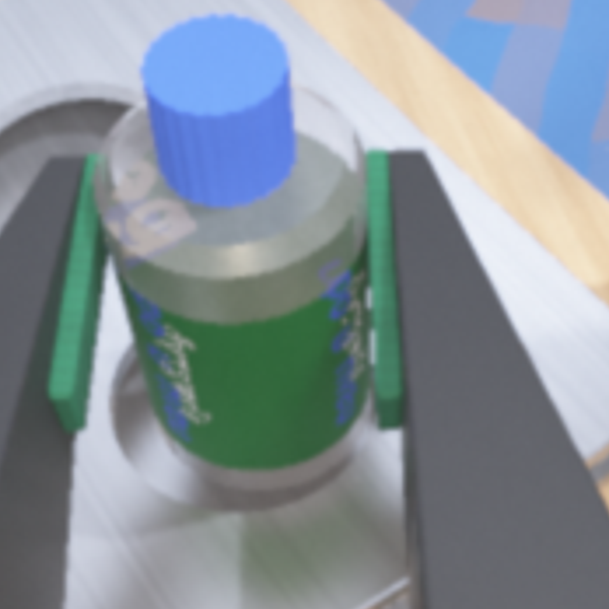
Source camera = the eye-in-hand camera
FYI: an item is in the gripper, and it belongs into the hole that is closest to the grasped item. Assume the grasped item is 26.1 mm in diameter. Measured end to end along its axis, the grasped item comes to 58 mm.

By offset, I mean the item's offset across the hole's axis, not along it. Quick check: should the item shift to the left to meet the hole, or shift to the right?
It should shift to the left.
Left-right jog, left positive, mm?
2.4 mm
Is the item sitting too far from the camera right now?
No
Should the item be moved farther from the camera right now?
Yes
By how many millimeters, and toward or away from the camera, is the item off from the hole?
1.9 mm toward the camera.
